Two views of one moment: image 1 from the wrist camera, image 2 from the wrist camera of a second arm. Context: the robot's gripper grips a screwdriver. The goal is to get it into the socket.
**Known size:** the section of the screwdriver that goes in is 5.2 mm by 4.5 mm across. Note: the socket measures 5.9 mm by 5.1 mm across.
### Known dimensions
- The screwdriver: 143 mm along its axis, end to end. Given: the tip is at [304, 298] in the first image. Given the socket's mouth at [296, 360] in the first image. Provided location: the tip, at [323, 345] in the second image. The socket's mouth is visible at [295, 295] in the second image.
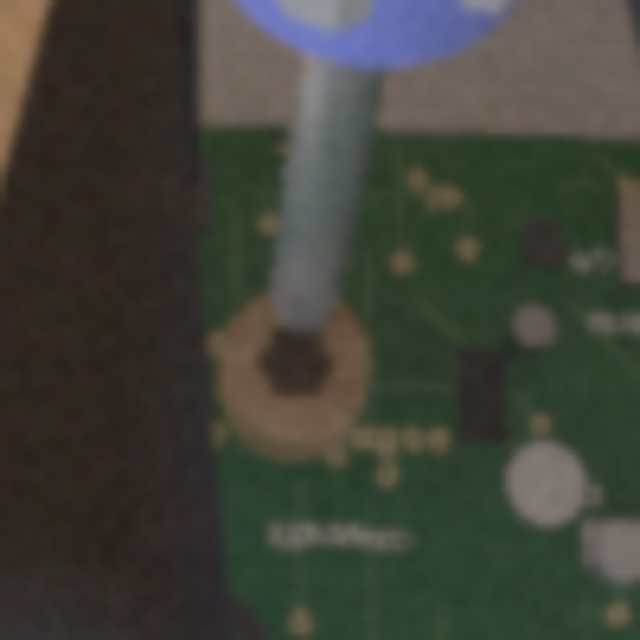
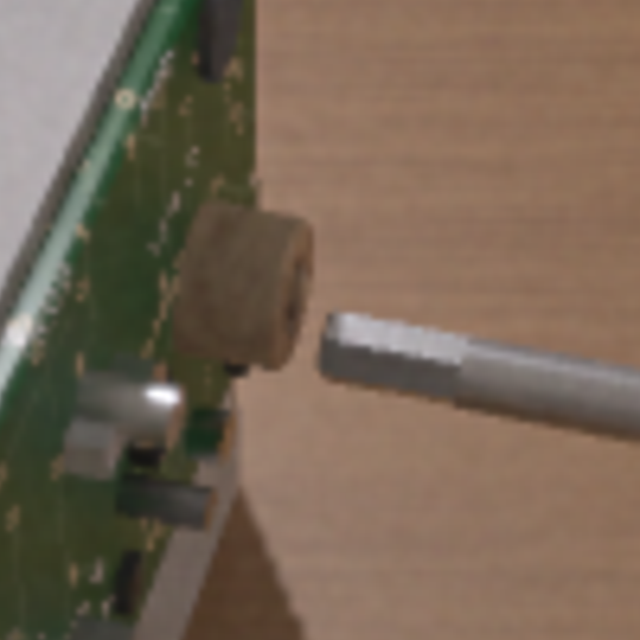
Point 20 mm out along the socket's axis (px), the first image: [310, 289]
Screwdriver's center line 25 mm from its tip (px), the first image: [321, 199]
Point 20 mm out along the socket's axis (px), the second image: [580, 349]
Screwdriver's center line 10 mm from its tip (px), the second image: [463, 372]
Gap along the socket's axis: 2.2 mm
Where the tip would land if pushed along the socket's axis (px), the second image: [294, 339]
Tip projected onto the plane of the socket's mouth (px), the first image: [303, 306]
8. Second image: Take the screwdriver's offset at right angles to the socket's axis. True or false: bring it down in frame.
False
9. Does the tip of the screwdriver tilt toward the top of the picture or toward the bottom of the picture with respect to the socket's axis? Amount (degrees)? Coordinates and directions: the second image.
0°
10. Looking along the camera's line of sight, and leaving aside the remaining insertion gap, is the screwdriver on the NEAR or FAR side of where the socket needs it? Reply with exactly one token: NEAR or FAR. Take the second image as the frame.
FAR
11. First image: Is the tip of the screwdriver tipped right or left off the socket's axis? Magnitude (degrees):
0°
